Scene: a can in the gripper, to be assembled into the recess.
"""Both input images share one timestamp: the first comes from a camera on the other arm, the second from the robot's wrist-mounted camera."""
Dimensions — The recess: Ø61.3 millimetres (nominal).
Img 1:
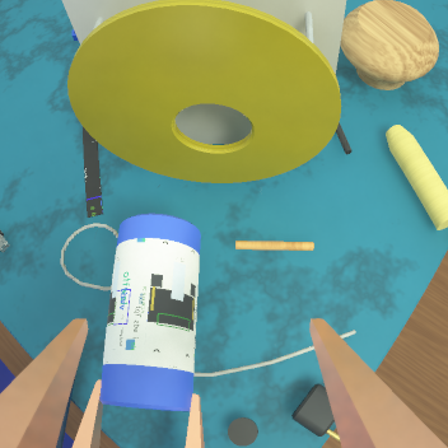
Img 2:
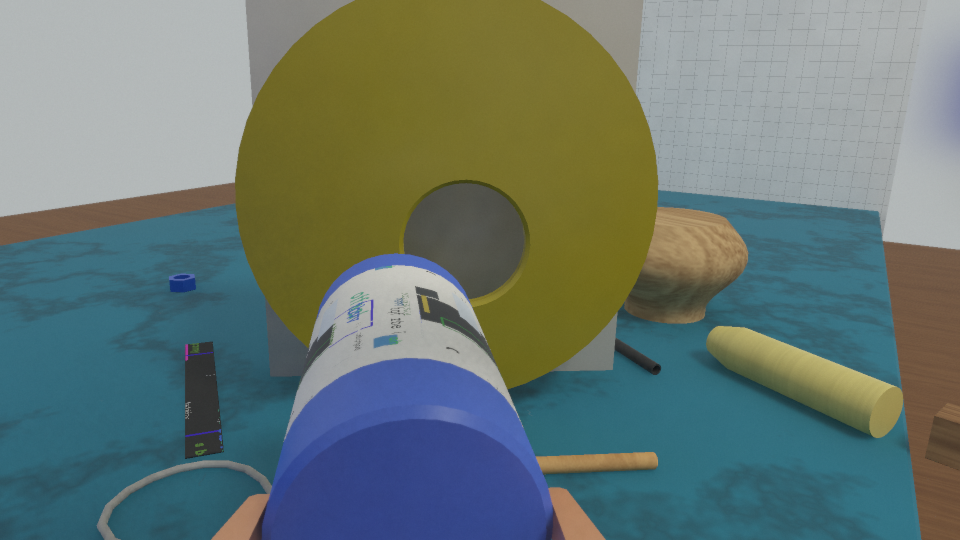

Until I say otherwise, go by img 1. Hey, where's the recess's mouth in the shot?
x=212, y=130

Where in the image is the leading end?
x=160, y=230

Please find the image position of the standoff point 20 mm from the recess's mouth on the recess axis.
x=210, y=151

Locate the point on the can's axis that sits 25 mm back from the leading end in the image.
x=157, y=262

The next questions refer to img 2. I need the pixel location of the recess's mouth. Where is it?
x=465, y=245

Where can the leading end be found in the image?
x=396, y=328

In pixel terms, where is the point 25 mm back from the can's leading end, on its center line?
x=398, y=352

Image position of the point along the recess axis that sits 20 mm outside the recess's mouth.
x=468, y=255

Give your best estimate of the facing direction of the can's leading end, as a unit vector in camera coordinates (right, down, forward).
[-0.14, -0.26, 0.95]

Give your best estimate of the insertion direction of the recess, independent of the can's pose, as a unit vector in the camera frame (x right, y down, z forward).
[-0.10, -0.27, 0.96]

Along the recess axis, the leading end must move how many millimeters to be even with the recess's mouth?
80.5 mm

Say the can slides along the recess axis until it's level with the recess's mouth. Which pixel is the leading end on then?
x=399, y=270

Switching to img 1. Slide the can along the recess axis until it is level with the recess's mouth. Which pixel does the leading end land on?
x=175, y=139

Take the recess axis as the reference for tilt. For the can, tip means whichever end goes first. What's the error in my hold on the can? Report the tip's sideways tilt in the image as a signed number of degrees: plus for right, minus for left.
-3°

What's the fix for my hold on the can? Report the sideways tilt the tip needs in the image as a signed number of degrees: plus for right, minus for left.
3°

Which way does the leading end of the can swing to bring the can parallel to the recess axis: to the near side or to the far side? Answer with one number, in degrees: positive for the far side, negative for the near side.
-1

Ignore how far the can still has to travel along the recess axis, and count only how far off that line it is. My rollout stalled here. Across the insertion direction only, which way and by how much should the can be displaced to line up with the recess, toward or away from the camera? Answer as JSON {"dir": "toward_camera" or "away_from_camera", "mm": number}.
{"dir": "toward_camera", "mm": 19.9}
